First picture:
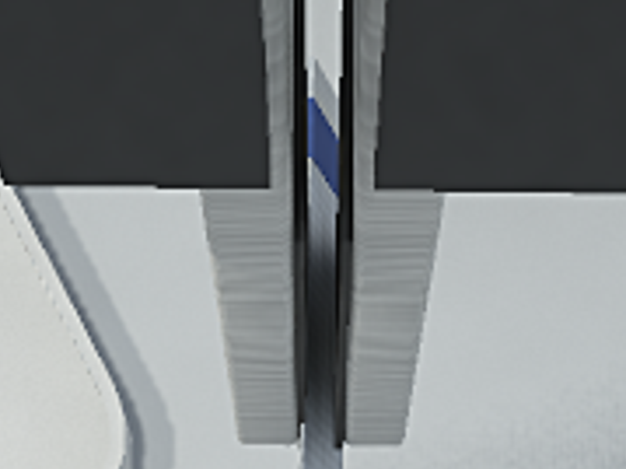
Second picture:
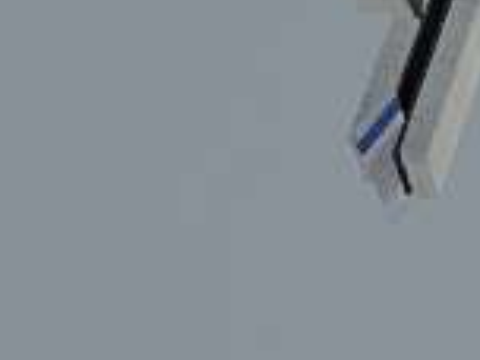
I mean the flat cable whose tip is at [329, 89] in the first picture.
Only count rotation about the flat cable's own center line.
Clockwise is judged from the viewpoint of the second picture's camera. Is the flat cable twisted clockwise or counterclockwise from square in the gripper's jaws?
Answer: Clockwise
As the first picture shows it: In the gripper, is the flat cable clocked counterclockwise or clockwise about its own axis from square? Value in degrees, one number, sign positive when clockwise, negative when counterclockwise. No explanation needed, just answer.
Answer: -18
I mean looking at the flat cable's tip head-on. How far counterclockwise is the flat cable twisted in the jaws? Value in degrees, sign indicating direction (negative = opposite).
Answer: -18
